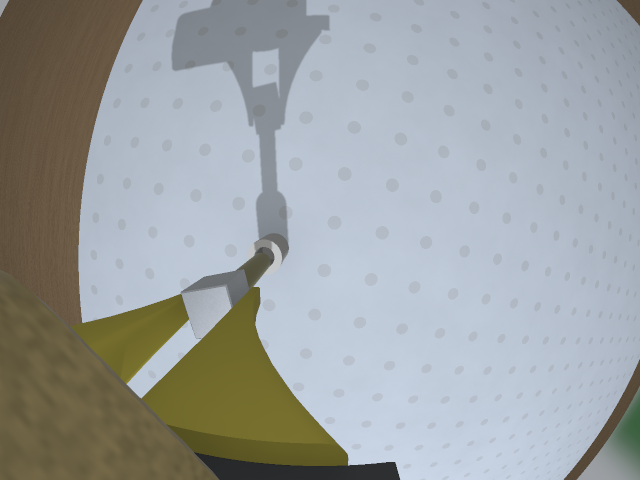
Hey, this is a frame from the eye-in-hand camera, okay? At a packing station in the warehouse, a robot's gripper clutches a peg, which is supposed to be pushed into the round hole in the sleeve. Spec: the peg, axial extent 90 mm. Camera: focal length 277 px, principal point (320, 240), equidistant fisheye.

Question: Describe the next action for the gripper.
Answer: Shift the peg 0.0011 m up in the image. Then guide it straight in.
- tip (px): (261, 261)
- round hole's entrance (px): (264, 257)
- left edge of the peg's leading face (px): (252, 261)
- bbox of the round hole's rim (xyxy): [254, 247, 274, 267]
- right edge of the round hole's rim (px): (274, 257)
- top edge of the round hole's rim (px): (263, 247)
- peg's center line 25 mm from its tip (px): (252, 270)
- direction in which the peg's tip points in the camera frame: [0.00, -0.13, 0.99]
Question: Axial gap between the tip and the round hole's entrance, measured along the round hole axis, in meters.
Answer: Can't tell exactly from this far: probably 0.0060 to 0.0260 m. A closer look would help.
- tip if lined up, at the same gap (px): (261, 260)
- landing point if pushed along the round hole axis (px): (264, 259)
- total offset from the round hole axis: 0.0011 m
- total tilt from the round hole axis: 0.0°
